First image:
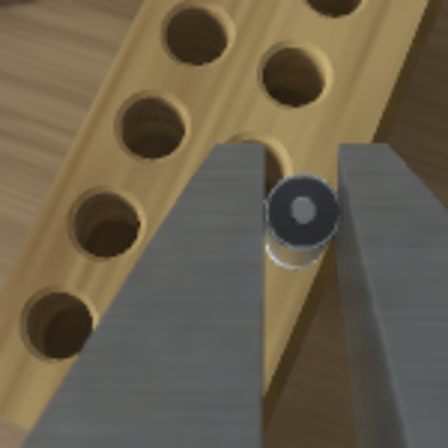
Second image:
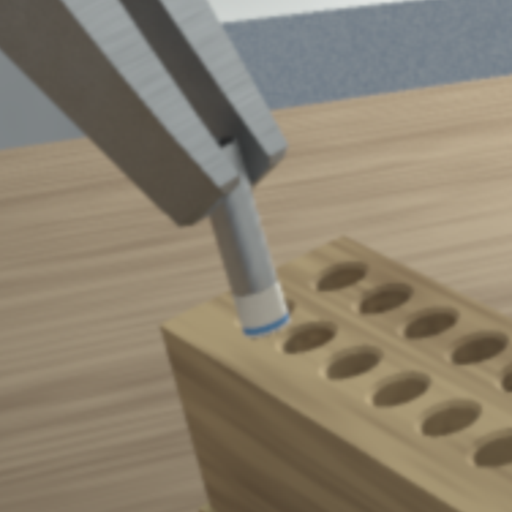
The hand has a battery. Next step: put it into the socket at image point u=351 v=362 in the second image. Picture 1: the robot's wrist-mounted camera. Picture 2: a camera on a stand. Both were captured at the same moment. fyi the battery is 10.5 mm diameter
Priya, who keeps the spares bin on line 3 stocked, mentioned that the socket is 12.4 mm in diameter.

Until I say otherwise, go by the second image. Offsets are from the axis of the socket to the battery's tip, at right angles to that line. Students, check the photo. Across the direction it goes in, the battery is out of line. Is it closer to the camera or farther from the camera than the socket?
Farther
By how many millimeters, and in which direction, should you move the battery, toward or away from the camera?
6.0 mm toward the camera
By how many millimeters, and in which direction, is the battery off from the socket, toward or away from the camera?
6.0 mm away from the camera
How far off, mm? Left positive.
15.9 mm
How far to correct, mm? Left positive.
-15.9 mm
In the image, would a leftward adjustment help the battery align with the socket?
No
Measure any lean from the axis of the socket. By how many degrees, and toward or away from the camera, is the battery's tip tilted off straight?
7 degrees, toward the camera.
